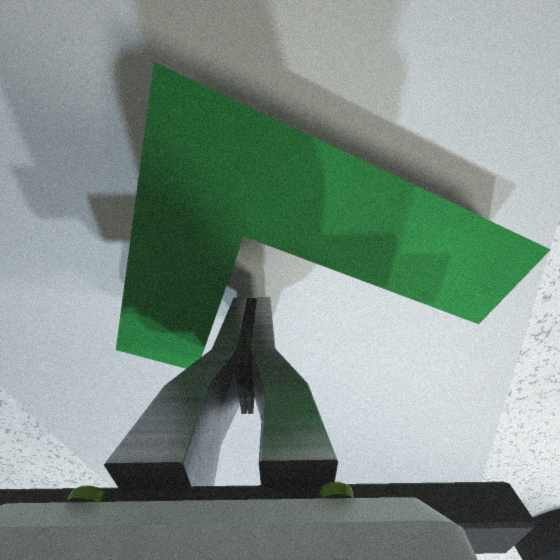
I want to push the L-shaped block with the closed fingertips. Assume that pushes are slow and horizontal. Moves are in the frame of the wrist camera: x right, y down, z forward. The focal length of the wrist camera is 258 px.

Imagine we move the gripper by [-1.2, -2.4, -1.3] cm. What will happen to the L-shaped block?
It slides, and turns clockwise by about 25° (seen from above).

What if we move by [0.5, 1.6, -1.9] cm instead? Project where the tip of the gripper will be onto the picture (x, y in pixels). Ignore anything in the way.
[264, 385]

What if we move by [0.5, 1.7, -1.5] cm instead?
[266, 384]

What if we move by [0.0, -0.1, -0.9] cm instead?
[250, 323]

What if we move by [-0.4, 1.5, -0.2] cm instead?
[242, 363]

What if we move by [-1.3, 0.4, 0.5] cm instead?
[221, 329]

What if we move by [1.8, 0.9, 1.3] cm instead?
[300, 338]
